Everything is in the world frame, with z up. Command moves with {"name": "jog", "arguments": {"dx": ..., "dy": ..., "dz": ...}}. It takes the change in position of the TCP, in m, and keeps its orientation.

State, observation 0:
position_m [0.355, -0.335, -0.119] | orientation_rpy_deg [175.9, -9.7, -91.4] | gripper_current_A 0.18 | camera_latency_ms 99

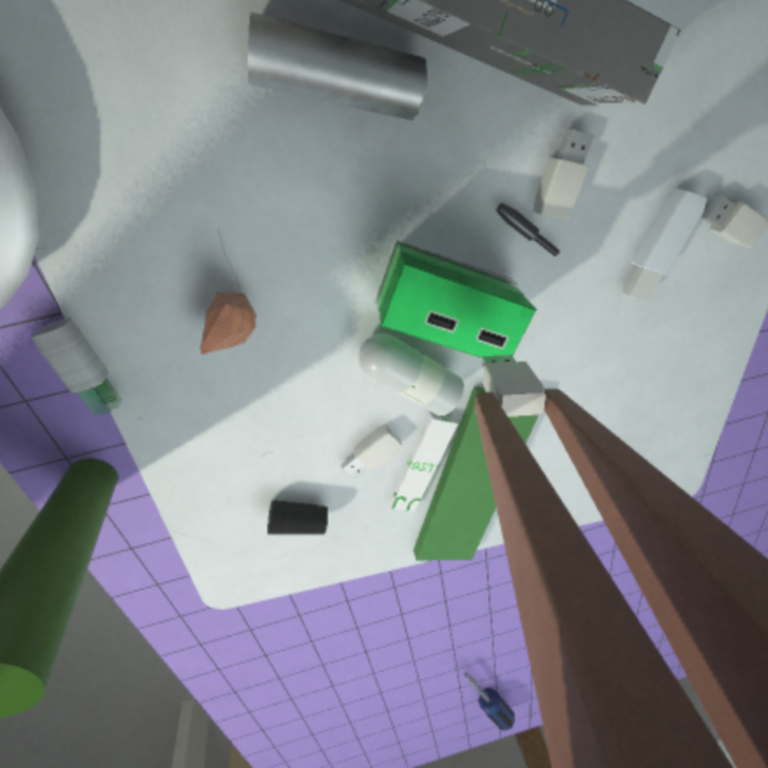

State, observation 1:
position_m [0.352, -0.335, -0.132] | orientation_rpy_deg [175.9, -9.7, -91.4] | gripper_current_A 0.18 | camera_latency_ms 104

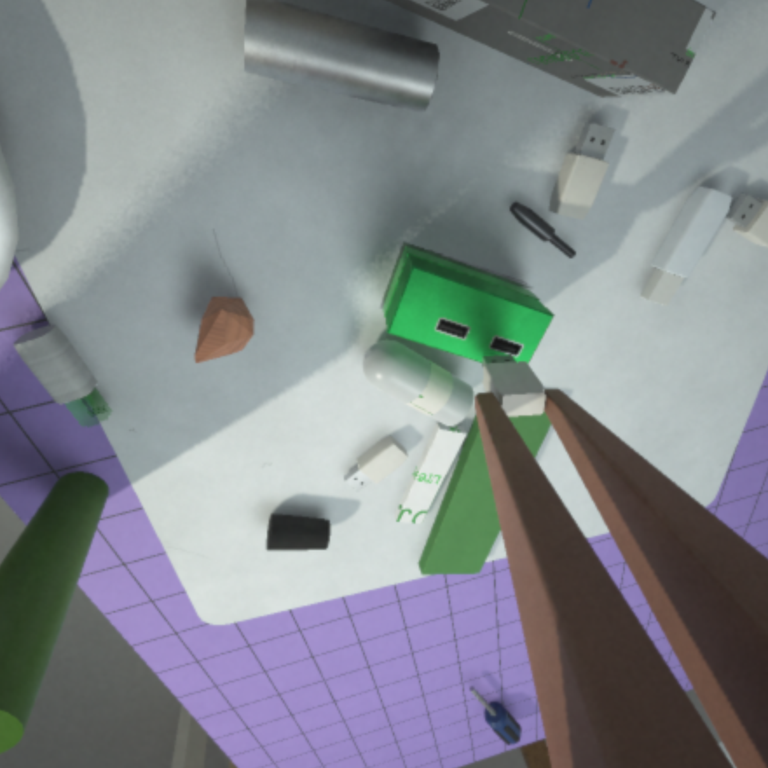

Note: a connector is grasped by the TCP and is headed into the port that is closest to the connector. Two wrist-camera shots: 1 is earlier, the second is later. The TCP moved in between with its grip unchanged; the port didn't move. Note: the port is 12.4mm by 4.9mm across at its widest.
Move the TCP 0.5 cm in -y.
{"name": "jog", "arguments": {"dx": 0.000, "dy": -0.005, "dz": 0.000}}
